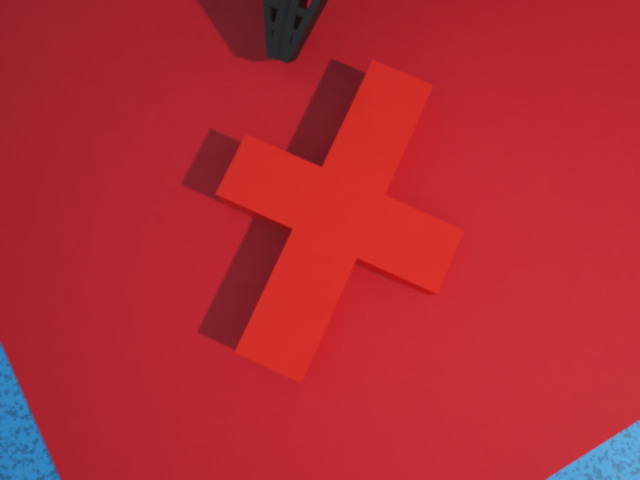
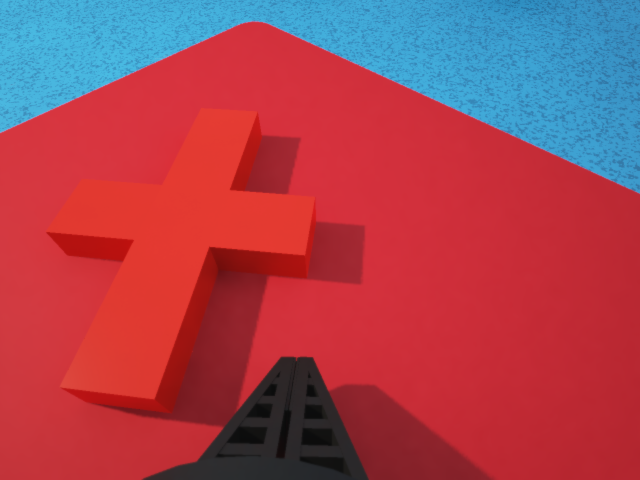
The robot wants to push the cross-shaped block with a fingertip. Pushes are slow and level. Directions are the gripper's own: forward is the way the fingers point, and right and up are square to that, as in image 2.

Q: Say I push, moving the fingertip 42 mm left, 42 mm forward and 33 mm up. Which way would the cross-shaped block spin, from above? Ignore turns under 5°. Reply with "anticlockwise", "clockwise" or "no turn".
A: no turn
